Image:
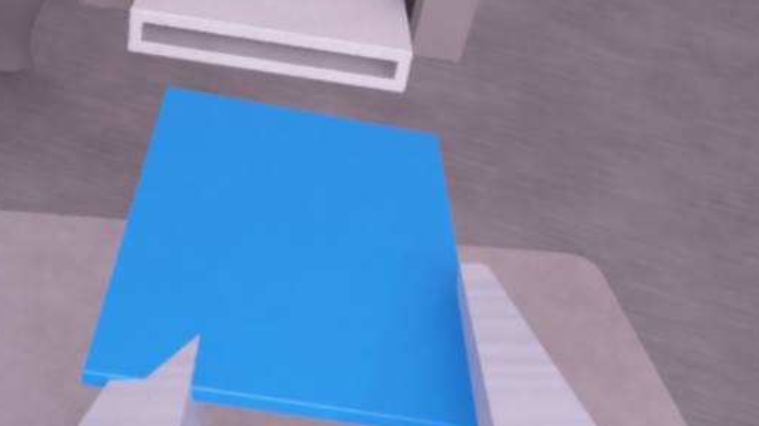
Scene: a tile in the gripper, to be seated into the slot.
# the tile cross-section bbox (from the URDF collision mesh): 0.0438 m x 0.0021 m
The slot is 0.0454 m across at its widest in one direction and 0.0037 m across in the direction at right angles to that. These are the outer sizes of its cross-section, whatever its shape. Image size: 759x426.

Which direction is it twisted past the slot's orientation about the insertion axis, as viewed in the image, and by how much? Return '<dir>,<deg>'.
clockwise,2.0
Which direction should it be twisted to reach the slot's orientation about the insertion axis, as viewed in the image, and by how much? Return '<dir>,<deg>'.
counterclockwise,2.0
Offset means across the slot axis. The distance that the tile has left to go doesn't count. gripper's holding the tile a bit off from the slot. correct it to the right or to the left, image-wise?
to the left
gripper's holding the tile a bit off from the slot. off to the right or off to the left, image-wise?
to the right
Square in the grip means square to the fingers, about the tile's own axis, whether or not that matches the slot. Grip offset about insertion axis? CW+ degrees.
+11.6°
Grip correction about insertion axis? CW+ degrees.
-11.6°
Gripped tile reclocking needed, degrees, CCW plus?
+11.6°
